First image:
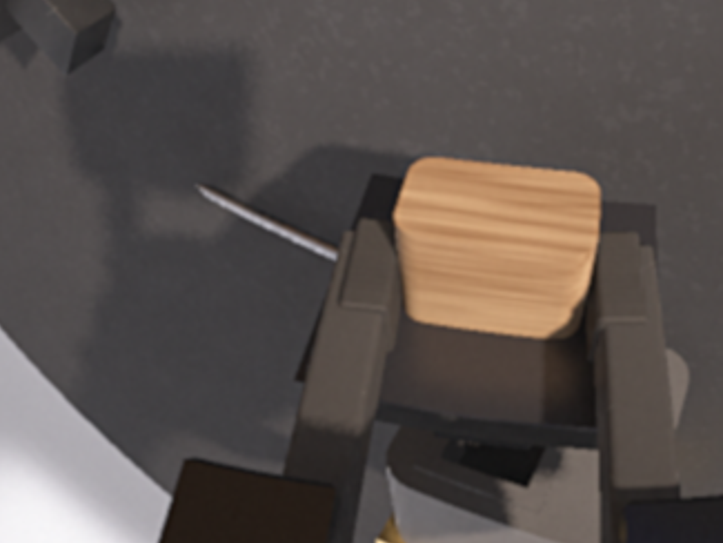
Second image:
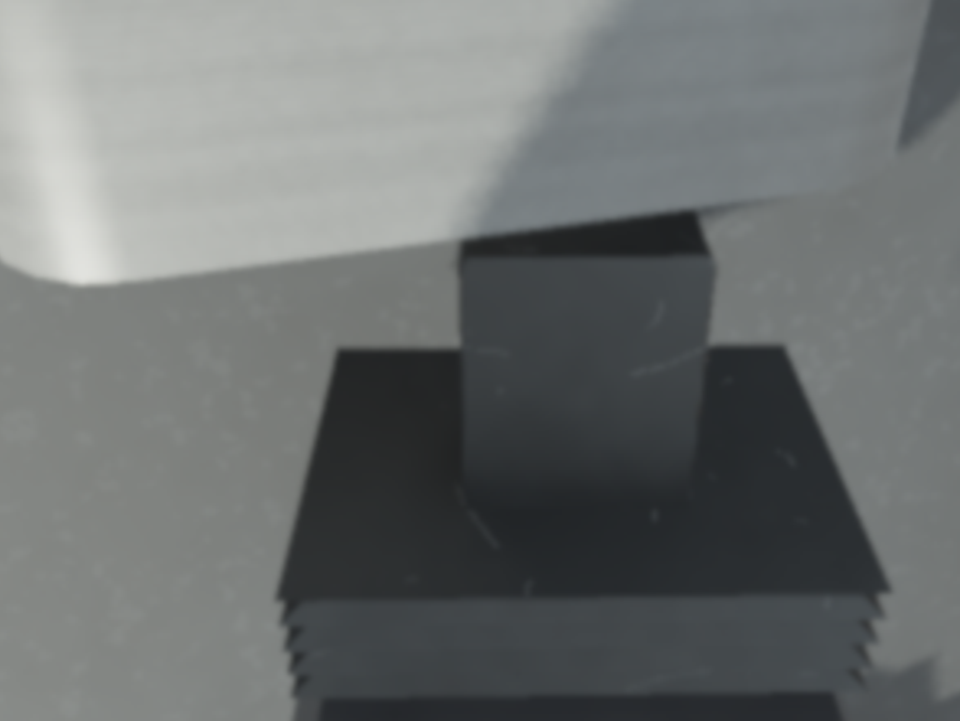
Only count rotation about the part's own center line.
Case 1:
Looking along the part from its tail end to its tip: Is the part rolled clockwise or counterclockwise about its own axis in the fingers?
Clockwise
